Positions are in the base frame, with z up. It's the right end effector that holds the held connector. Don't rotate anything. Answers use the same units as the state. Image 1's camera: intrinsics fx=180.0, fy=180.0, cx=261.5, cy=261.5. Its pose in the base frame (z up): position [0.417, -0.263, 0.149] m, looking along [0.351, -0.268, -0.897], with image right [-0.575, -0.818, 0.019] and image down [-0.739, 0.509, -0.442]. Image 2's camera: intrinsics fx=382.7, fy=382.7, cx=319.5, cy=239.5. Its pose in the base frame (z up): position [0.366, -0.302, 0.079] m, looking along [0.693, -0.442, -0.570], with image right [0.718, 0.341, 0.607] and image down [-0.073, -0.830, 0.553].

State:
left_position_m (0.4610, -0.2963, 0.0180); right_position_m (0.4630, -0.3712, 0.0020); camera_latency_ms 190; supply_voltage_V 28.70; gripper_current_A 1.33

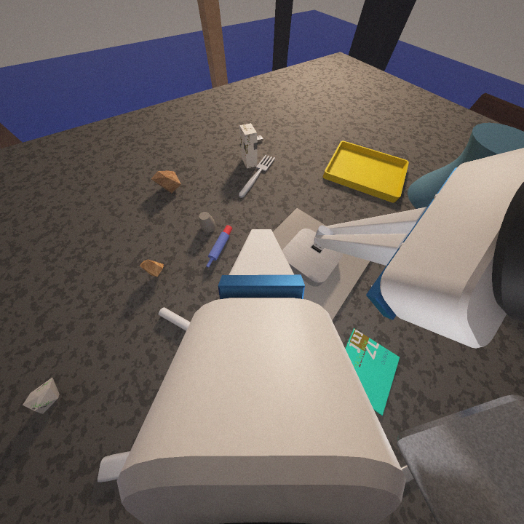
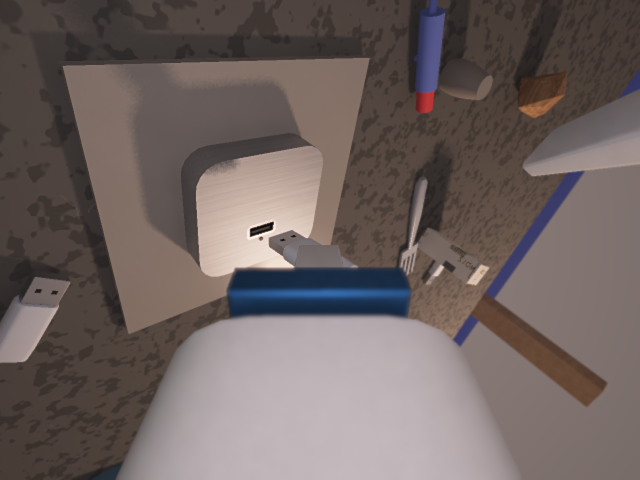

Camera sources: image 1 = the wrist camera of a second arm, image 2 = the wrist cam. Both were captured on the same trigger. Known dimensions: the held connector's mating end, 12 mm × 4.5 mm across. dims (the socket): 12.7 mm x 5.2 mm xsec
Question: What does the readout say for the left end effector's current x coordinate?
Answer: 0.4610
